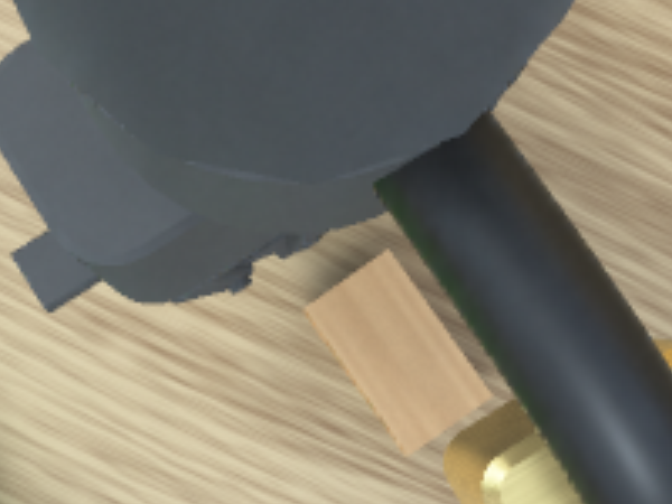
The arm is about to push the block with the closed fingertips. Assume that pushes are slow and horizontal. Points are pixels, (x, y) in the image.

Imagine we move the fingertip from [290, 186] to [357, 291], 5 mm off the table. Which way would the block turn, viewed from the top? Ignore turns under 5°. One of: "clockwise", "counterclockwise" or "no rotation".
no rotation
